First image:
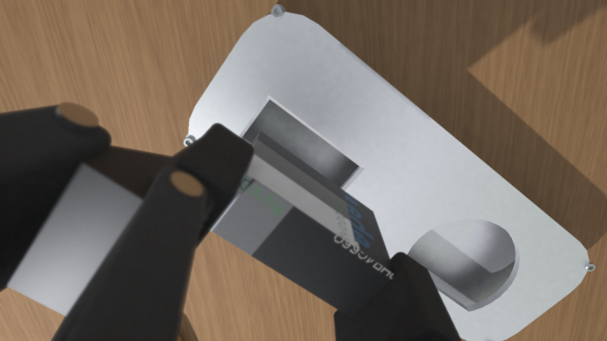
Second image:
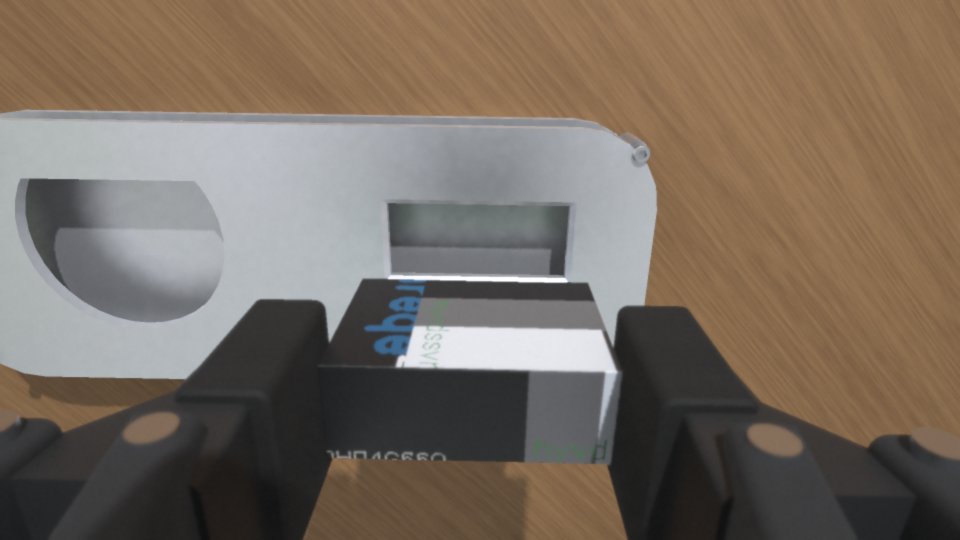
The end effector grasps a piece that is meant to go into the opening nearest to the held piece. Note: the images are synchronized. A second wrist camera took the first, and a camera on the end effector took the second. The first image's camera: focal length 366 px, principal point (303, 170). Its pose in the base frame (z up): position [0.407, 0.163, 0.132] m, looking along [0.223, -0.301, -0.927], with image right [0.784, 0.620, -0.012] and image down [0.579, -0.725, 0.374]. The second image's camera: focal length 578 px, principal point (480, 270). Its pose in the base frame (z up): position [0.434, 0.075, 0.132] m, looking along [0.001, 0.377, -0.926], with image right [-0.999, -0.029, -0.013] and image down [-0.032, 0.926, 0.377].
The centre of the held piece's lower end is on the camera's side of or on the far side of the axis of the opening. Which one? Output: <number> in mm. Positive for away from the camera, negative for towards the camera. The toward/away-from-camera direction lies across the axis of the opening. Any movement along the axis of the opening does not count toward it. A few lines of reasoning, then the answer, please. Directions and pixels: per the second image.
The second image: leading end at (474, 318), opening at (477, 243)
The first image: leading end at (302, 192), opening at (301, 153)
Let g be the gap along the axis, d the offset away from the second image's camera, and s the offset to the right in the second image
s ≈ 0.1 mm
In the second image it looks 14.3 mm out along the axis: 0.33 g + 0.94 d = 14.3
In the first image it looks 11.4 mm out along the axis: 0.33 g - 0.76 d - 0.56 s = 11.4
Solving: g = 38.6 mm, d = 1.7 mm
So: 1.7
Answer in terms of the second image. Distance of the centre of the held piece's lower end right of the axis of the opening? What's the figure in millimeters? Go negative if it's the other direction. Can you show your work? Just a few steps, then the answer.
Leading end at (474, 318), opening at (477, 243)
Gap along the axis ≈ 38.1 mm
Pushed straight in, it lands at (478, 249)
Its miss has a component of 0.4 px right
Scale that way ≈ 3.98 px/mm
Offset = 0.4 / 3.98 = 0.1 mm
So: 0.1
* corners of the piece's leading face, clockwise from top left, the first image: (260, 130), (373, 211), (339, 246), (229, 172)
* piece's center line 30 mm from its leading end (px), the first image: (301, 249)
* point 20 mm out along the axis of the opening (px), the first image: (300, 173)
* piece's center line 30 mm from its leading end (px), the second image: (469, 414)
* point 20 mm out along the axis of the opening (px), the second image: (476, 274)
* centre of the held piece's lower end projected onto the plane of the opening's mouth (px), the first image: (304, 150)
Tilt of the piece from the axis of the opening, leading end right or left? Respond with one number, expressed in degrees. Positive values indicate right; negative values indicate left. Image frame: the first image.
0
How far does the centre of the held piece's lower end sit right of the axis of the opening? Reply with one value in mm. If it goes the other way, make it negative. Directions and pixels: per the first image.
0.9
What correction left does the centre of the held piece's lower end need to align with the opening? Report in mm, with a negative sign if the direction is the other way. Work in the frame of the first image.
0.9
